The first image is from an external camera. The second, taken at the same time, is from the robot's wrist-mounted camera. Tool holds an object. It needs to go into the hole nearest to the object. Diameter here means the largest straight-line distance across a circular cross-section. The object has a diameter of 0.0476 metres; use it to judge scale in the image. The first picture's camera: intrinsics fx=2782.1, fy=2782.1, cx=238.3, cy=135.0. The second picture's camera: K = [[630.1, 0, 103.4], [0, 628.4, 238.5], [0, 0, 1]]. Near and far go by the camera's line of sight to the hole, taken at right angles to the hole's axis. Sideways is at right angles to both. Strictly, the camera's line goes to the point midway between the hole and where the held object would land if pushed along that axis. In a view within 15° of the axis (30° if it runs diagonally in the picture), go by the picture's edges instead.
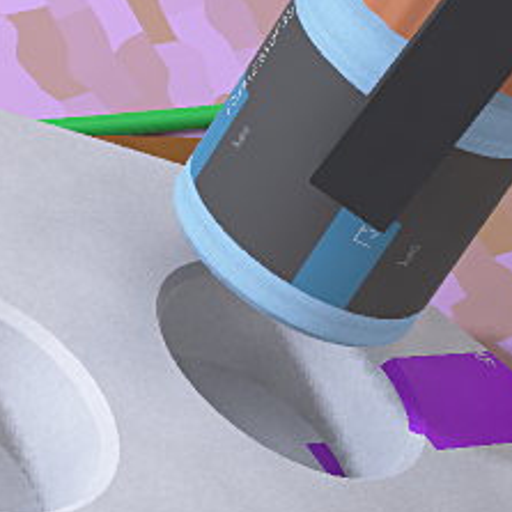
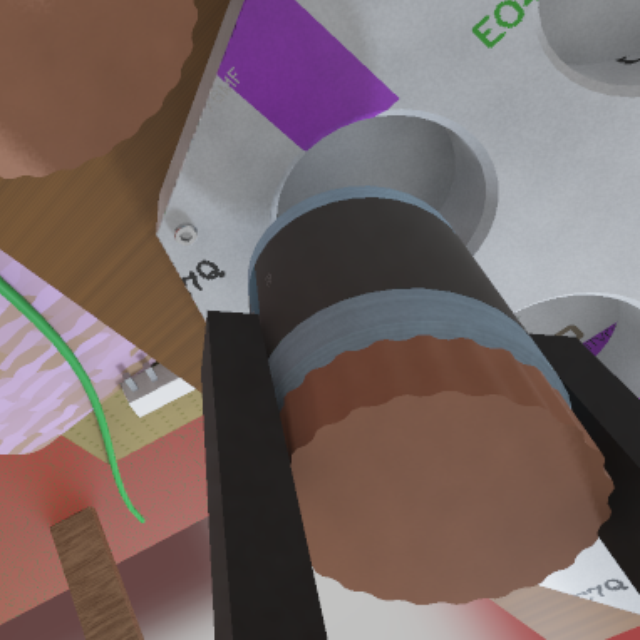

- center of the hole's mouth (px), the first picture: x=292, y=366
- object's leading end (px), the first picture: x=288, y=260
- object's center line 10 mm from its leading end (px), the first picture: x=317, y=216
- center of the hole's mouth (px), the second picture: x=380, y=214
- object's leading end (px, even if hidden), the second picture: x=349, y=274
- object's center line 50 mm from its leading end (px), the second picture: x=405, y=429
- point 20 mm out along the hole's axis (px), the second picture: x=405, y=254
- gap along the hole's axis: 13 mm
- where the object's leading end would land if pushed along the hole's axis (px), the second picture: x=338, y=248
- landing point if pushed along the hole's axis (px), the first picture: x=252, y=312

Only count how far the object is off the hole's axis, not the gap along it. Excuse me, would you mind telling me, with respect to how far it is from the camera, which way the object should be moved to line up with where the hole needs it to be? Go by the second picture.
Nearer the camera

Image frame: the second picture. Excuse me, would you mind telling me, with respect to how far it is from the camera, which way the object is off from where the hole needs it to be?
Too far from the camera

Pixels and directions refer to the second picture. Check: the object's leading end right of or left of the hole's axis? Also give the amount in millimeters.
left, 13 mm

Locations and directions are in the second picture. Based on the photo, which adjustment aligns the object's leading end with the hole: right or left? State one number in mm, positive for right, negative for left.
13

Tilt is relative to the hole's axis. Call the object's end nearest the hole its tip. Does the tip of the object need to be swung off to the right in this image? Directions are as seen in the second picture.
No.

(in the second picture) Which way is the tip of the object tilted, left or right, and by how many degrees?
Right, 2 degrees
